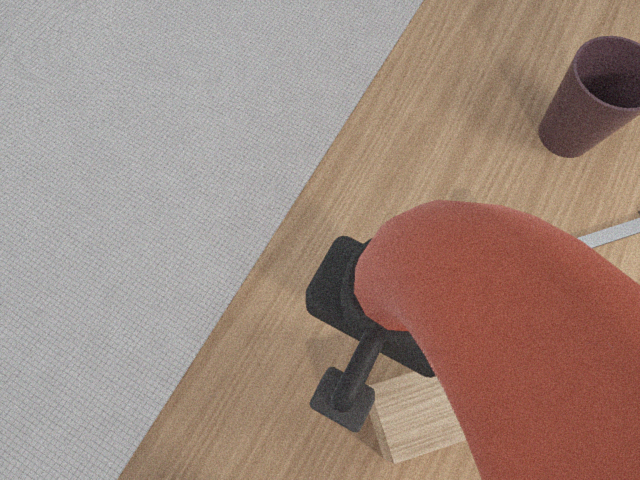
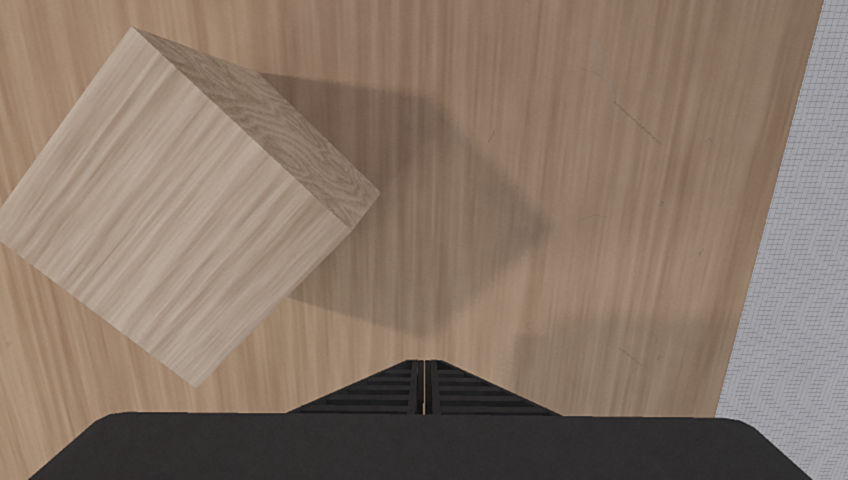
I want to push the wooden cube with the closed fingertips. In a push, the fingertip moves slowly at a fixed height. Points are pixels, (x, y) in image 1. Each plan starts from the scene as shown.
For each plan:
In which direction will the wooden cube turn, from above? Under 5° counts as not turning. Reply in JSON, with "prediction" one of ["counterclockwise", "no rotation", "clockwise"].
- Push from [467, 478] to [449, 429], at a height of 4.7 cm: {"prediction": "counterclockwise"}
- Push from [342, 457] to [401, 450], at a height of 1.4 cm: {"prediction": "counterclockwise"}
